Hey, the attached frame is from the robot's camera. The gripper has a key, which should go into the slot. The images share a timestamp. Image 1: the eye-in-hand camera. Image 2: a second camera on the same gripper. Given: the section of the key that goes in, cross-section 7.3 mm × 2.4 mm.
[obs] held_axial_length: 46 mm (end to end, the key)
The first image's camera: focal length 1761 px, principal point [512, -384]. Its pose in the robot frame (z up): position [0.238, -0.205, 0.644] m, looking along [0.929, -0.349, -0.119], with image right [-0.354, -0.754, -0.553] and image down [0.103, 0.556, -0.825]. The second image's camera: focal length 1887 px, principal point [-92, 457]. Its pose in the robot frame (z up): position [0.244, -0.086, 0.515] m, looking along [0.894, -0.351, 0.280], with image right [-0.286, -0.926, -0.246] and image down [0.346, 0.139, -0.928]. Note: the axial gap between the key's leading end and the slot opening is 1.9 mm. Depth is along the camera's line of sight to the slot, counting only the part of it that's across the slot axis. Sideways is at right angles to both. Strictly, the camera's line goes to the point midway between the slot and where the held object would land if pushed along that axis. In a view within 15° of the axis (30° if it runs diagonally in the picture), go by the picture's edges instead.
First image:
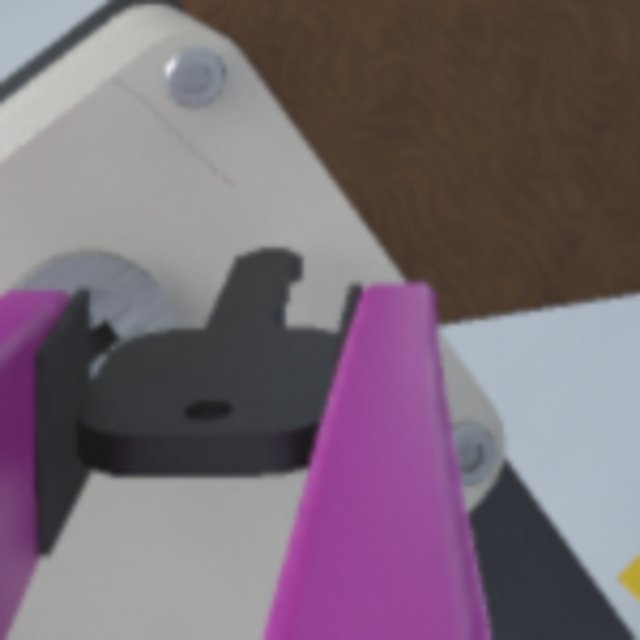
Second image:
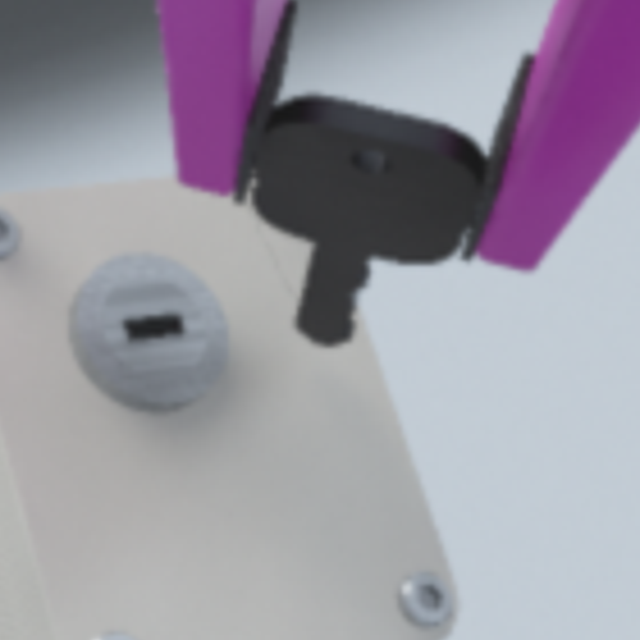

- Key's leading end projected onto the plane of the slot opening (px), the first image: [270, 254]
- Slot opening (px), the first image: [82, 355]

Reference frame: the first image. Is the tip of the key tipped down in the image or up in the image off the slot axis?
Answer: Up

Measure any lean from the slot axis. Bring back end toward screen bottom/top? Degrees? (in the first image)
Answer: Toward screen top, 5°
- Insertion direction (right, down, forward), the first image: [-0.35, 0.10, 0.93]
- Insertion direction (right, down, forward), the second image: [-0.29, 0.35, 0.89]
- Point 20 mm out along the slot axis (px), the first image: [109, 417]
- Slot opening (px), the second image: [154, 327]
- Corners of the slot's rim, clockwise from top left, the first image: [41, 371], [105, 317], [121, 339], [58, 393]

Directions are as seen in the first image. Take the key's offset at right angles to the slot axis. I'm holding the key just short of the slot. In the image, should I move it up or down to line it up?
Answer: down

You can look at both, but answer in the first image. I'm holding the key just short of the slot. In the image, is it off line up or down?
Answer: up
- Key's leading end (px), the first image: [274, 258]

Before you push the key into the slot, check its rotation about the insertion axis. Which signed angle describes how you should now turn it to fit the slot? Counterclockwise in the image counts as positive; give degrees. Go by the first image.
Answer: +34°
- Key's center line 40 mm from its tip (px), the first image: [211, 424]

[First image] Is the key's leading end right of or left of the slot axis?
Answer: Right

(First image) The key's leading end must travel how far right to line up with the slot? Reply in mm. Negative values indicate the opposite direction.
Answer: -19.5
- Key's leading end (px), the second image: [323, 337]
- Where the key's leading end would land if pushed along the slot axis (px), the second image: [315, 343]
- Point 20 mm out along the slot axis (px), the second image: [228, 251]
